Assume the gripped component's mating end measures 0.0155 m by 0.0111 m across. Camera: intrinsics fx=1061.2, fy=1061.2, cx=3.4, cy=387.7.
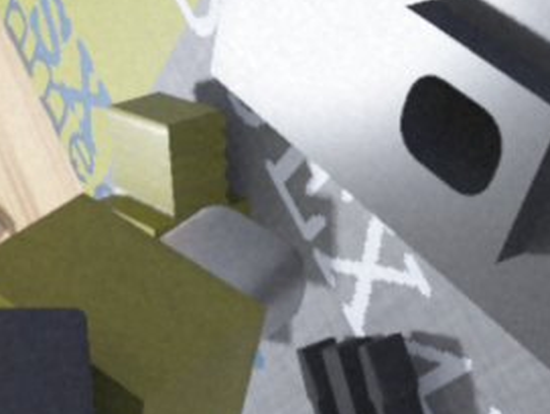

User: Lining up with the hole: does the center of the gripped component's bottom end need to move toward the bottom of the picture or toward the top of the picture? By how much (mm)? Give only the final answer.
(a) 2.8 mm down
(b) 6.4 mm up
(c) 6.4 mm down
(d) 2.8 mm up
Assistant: b

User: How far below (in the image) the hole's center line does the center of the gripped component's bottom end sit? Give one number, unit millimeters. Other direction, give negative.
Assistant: 6.4
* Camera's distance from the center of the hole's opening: 14.0 cm
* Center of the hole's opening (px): (448, 135)

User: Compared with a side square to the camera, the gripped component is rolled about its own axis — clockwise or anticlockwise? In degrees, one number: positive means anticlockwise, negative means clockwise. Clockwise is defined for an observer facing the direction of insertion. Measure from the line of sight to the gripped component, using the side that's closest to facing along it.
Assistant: 31
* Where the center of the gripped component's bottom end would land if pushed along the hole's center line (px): (454, 190)

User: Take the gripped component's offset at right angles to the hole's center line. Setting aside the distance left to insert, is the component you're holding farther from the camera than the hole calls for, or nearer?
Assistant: Farther

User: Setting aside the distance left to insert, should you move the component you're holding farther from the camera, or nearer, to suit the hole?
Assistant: Nearer

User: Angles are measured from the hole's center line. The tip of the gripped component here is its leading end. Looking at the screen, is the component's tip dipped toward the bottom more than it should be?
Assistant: No

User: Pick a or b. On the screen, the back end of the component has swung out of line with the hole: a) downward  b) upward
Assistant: a

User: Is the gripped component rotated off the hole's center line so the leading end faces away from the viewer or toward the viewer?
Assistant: Away

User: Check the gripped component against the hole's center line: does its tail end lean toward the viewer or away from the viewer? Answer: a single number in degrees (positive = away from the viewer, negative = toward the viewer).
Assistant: -11
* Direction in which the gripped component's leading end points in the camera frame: [0.74, -0.51, 0.45]
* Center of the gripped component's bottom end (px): (251, 260)
